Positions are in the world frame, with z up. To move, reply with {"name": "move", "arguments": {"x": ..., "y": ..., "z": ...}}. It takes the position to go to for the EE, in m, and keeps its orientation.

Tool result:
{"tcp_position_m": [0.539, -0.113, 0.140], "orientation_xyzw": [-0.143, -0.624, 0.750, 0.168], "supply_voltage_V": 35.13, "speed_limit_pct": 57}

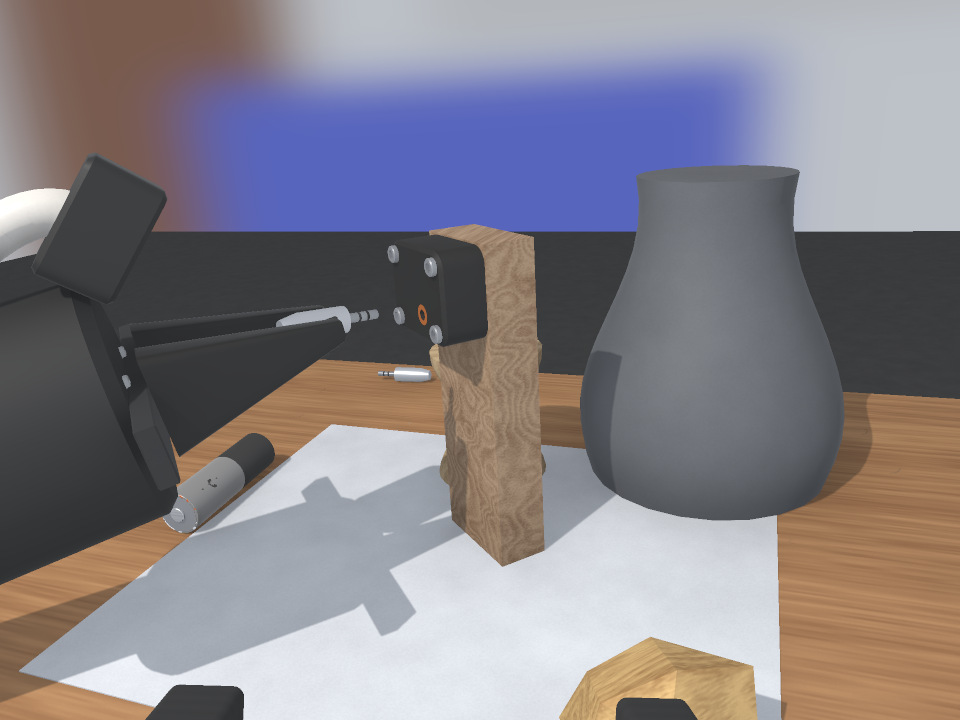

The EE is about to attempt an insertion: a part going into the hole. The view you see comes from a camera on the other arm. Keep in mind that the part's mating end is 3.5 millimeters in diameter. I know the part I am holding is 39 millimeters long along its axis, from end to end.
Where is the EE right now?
[0.539, -0.113, 0.140]
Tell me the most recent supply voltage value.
35.13 V
